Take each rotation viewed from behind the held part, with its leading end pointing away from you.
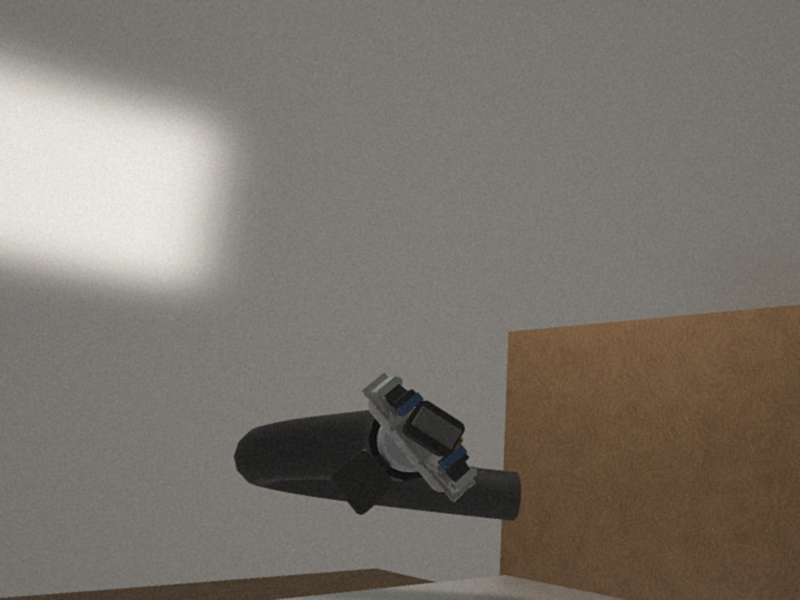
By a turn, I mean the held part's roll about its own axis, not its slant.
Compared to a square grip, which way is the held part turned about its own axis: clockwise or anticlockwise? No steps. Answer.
Clockwise

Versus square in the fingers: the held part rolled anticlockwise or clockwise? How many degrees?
Clockwise, 18 deg
